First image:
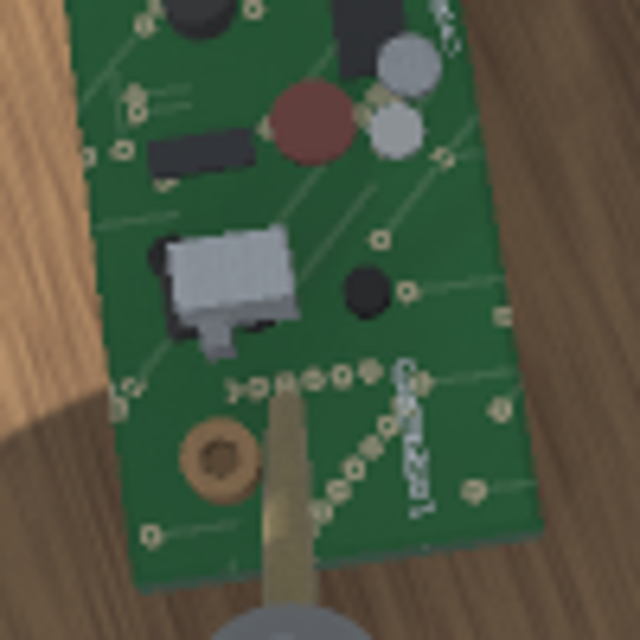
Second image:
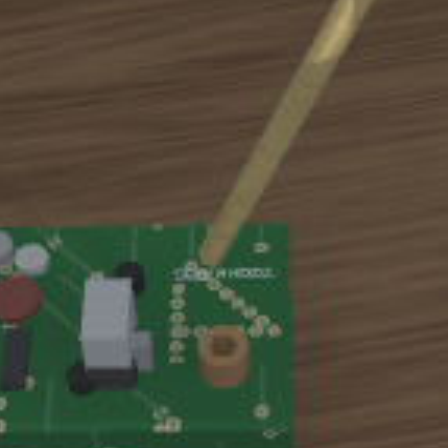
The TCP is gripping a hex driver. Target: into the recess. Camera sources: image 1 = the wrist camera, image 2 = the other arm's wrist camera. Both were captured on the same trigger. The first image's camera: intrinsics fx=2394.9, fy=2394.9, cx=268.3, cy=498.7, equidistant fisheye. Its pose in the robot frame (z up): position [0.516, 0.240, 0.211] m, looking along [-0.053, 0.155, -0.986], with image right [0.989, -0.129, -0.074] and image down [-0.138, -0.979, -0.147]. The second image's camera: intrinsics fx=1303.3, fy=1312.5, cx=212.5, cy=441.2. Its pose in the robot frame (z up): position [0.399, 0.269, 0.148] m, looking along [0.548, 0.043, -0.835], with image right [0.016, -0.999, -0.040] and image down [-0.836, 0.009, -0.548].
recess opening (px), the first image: (219, 457)
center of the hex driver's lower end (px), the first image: (285, 408)
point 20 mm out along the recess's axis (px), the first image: (195, 414)
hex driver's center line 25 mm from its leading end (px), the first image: (287, 485)
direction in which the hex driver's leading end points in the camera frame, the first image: [0.00, -0.25, 0.97]
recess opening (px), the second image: (223, 345)
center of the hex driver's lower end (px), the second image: (209, 258)
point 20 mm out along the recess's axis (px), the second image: (217, 240)
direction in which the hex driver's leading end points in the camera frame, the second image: [-0.36, 0.52, 0.78]
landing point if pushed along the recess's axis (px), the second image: (212, 306)
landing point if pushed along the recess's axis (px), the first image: (293, 429)

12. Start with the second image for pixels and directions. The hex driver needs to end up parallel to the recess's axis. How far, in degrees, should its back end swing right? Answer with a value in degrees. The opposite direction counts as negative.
-23

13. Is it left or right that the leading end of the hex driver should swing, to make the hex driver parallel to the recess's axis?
right

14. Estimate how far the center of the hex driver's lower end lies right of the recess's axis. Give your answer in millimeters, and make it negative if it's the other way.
-1.1

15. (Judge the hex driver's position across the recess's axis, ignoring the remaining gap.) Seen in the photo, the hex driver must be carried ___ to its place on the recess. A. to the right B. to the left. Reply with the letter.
A

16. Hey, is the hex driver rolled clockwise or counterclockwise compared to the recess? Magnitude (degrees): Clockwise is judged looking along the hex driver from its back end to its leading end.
Unclear from this view: probably between 37° clockwise and 1° clockwise. A closer look or another angle would help.

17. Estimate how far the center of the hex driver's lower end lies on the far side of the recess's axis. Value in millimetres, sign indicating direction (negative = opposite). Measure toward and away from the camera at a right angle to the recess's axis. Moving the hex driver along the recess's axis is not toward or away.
6.5
